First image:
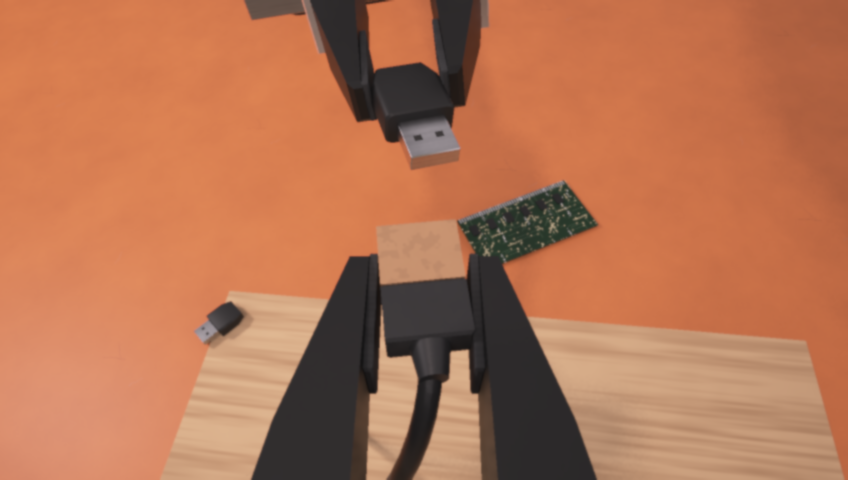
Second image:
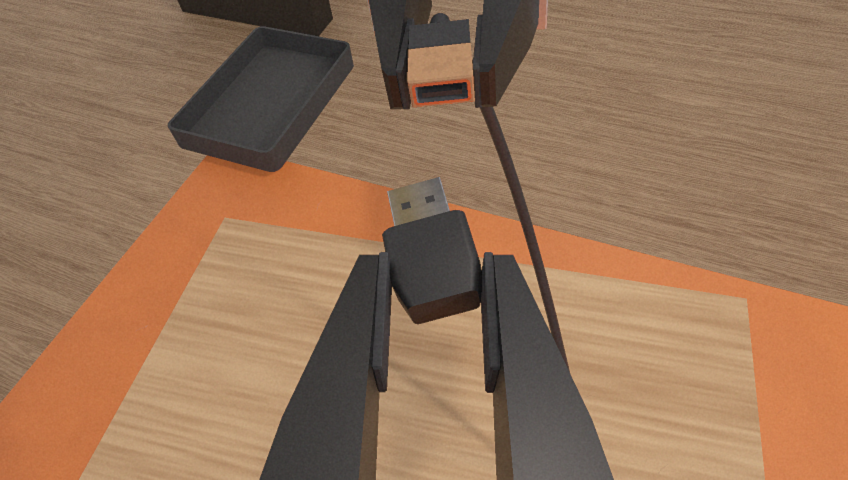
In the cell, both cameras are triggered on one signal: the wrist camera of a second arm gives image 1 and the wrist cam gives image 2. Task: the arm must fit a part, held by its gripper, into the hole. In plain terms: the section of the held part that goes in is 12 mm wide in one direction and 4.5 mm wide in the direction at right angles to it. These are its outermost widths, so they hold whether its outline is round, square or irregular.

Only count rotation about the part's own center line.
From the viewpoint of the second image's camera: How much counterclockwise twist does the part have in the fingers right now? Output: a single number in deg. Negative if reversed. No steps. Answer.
10
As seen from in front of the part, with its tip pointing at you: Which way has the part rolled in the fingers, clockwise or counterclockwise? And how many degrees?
clockwise, 10°
